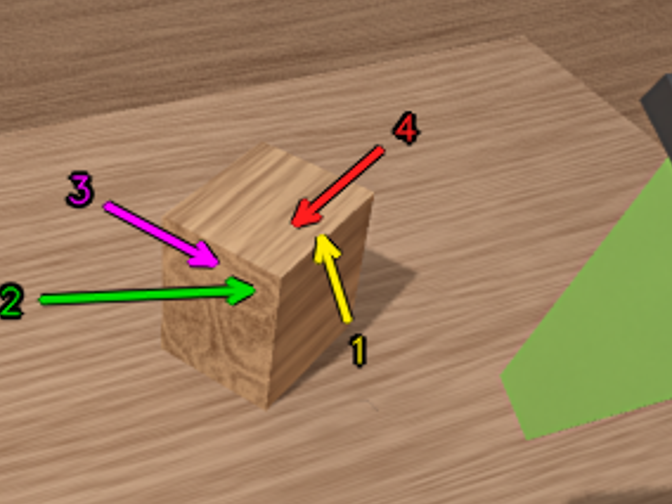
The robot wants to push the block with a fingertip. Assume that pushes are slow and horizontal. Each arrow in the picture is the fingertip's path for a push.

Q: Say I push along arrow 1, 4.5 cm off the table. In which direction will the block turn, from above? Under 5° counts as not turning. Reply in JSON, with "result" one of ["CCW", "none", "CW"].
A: {"result": "CCW"}
